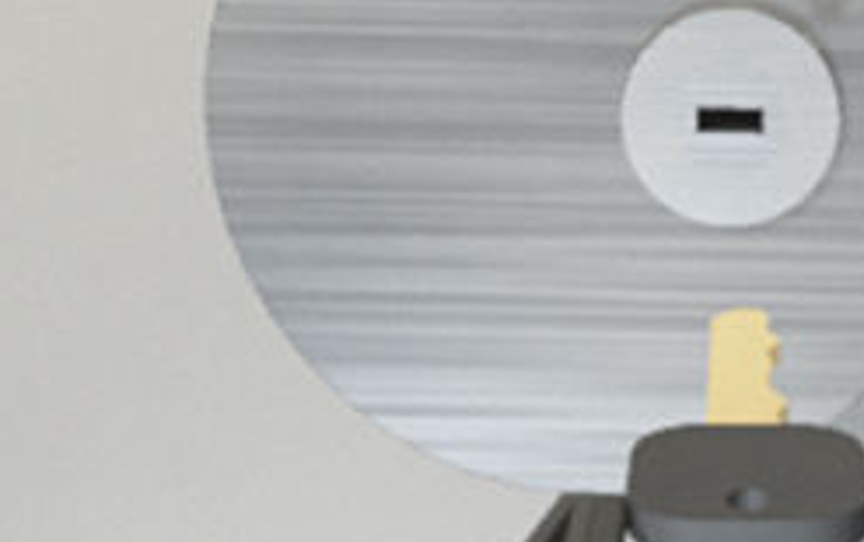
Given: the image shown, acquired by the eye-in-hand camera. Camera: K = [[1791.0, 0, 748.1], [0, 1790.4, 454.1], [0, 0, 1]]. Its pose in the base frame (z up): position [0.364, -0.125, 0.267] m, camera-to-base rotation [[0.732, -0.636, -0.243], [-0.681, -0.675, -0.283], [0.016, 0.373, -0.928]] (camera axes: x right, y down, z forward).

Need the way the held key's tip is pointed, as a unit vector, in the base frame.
[0.03, 0.01, -1.00]
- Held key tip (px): (748, 320)
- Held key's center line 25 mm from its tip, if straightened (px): (752, 401)
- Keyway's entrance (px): (730, 120)
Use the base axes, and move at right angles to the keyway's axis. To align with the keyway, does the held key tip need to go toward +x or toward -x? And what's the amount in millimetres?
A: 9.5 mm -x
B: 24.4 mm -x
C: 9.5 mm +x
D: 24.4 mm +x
C
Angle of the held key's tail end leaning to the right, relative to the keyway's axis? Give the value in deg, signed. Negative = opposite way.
-0.9
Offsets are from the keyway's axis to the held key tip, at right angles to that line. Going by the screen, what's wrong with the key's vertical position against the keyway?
It's low
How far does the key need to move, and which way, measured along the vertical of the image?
15.8 mm toward the top
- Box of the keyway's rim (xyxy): [696, 106, 764, 133]
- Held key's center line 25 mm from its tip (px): (748, 408)
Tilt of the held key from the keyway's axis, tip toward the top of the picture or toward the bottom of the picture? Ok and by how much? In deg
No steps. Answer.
Up, 1.6 degrees
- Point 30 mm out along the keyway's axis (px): (732, 179)
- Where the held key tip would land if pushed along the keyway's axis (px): (744, 250)
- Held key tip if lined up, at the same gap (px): (732, 173)
